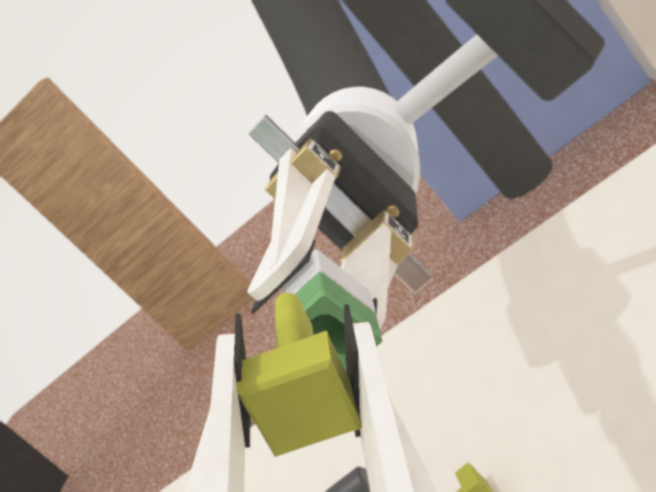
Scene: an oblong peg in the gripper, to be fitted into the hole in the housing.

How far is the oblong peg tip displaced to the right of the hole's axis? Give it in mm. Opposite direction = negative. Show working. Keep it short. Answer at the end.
Leading end at (293, 313), hole at (335, 335)
Gap along the axis ≈ 7.2 mm
Pushed straight in, it lands at (292, 296)
Its miss has a component of 37.8 px left
Scale that way ≈ 3.97 px/mm
Offset = 37.8 / 3.97 = 9.5 mm
Final answer: -9.5

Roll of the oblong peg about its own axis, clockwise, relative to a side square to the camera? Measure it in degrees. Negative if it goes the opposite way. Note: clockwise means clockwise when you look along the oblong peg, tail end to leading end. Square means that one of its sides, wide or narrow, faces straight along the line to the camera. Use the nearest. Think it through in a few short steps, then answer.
Across its leading end, its midline runs from (285, 316) to (301, 310)
Square to the camera, that would run from (284, 314) to (302, 312)
So it's rolled about 18° counterclockwise
Final answer: -18

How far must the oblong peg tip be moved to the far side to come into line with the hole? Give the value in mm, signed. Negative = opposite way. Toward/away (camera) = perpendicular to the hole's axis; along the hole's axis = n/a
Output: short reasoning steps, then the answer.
Leading end at (293, 313), hole at (335, 335)
Gap along the axis ≈ 7.2 mm
Pushed straight in, it lands at (292, 296)
Its miss has a component of 43.4 px to the near side
Scale that way ≈ 3.25 px/mm
Offset = 43.4 / 3.25 = 13.4 mm
Final answer: +13.4

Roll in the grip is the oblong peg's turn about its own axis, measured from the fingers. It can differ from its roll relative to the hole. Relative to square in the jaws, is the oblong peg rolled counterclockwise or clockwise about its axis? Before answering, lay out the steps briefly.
Across its leading end, its midline runs from (285, 316) to (301, 310)
Square in the fingers, that would run from (284, 314) to (302, 312)
So it's rolled about 18° counterclockwise
Final answer: counterclockwise

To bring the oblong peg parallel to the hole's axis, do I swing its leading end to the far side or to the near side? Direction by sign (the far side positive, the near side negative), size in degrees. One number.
0

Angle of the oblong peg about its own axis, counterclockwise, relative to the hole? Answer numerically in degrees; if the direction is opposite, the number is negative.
-26

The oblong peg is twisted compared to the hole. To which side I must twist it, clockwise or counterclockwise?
Counterclockwise
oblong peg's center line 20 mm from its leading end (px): (298, 367)
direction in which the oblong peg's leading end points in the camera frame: [-0.09, -0.49, 0.87]
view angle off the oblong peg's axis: 35°
